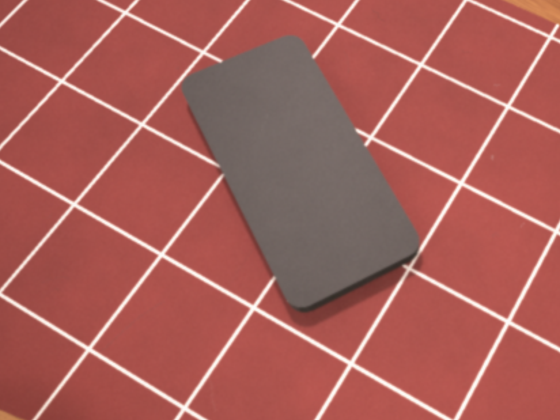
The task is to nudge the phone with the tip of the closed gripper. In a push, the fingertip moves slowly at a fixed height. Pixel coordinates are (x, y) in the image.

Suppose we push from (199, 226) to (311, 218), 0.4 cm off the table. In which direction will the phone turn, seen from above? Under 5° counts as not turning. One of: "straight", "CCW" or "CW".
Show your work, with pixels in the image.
In the image, it goes mostly right.
The center of mass is at (296, 164).
The push's line passes below the center of mass.
Pushing right, below the center of mass, turns it counterclockwise.
Answer: CCW
